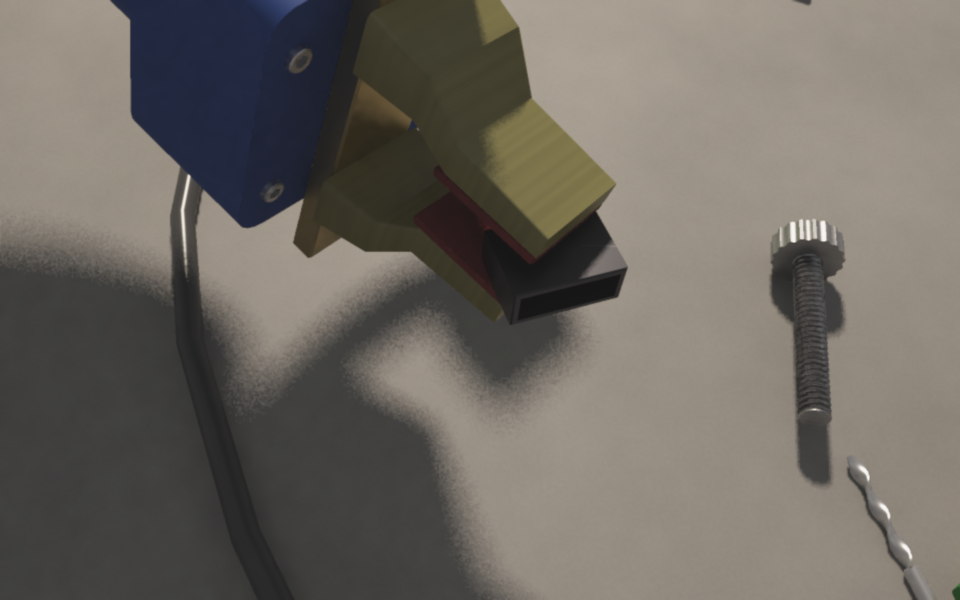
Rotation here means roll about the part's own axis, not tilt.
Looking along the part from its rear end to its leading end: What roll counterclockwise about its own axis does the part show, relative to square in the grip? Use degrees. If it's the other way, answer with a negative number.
-13
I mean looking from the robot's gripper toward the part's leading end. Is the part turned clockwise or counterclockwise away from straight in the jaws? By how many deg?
clockwise, 13°
